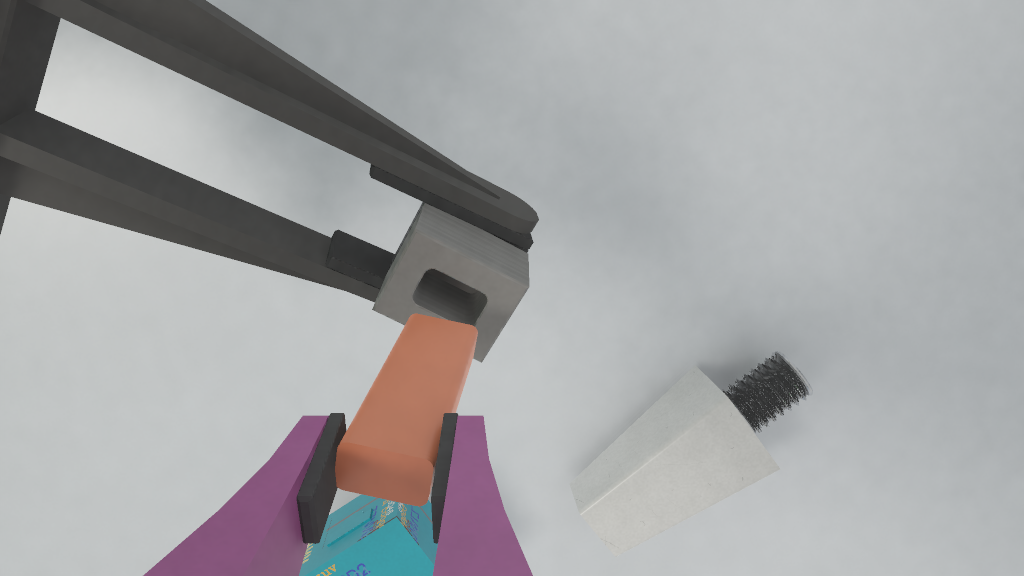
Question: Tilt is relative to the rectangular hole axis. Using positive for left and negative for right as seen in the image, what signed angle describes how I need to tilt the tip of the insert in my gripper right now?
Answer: 6°

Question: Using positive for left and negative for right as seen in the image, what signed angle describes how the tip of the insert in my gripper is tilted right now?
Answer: -6°

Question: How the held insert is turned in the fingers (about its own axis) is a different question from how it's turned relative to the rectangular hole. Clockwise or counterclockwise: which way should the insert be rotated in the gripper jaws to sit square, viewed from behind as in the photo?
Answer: Counterclockwise

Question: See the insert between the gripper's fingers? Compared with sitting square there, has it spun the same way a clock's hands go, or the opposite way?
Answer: It has spun the same way as a clock's hands, by 11°.

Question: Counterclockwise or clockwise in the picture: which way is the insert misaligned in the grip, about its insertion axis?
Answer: clockwise

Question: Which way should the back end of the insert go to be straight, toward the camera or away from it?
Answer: Away from the camera, by 2°.

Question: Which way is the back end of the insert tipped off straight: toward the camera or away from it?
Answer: The back end is tipped toward the camera.

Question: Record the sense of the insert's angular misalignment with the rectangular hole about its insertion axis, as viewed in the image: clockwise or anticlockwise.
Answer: anticlockwise

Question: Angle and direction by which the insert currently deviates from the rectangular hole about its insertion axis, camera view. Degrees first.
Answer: 19° counterclockwise

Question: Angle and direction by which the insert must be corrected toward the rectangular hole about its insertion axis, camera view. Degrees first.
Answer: 19° clockwise

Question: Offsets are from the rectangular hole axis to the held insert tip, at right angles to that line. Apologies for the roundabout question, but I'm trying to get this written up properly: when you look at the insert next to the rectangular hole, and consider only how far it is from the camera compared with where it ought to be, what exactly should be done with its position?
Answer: Move it closer to the camera

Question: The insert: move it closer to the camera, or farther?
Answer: Closer

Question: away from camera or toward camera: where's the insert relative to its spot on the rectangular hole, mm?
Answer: away from camera, 2 mm
